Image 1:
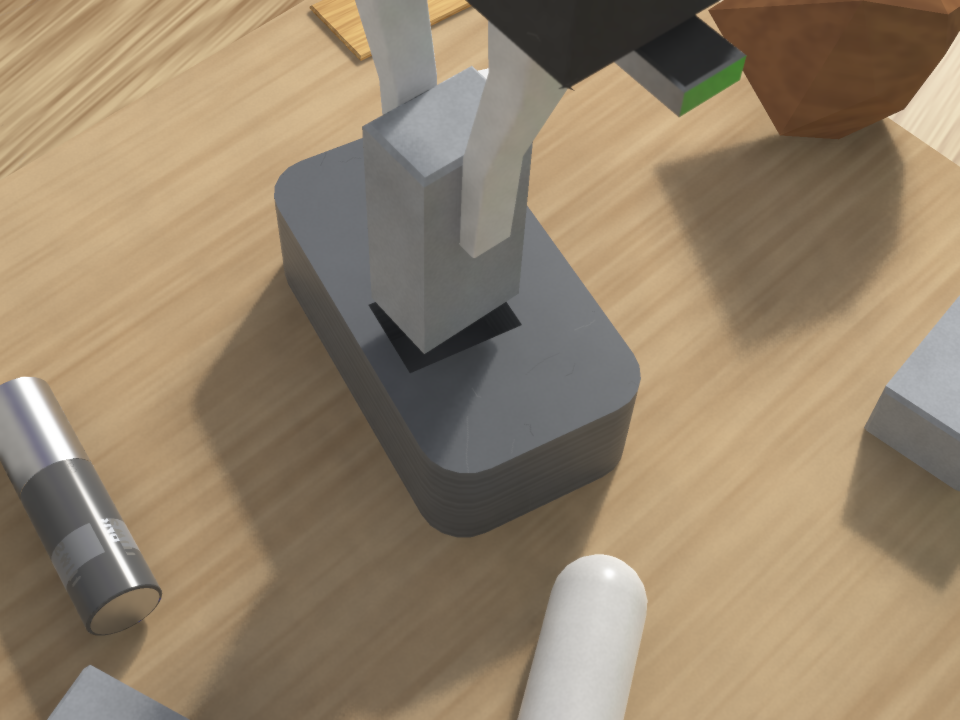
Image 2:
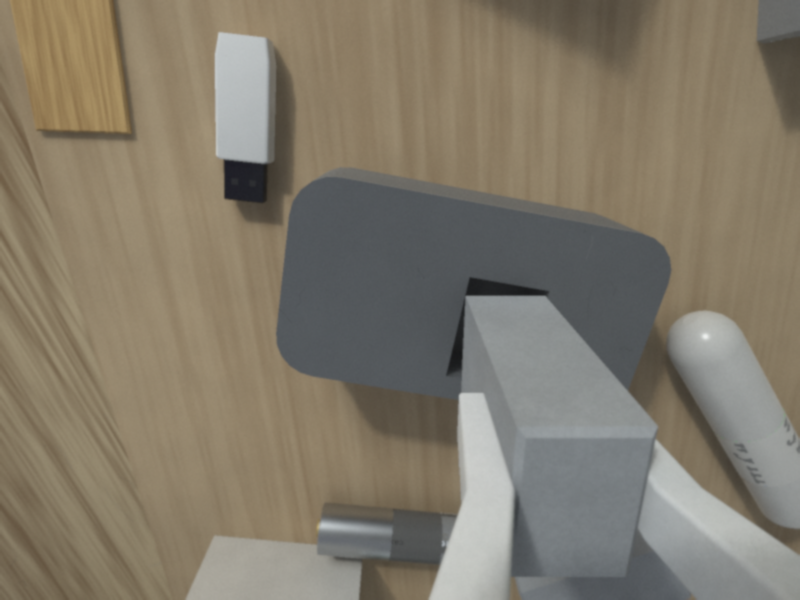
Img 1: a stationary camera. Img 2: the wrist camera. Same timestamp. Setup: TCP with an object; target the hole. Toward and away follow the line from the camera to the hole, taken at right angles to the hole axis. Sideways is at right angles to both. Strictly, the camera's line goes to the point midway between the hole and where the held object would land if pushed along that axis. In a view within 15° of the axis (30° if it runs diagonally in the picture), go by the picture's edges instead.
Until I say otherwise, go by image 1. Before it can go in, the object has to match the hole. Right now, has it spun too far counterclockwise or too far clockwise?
counterclockwise
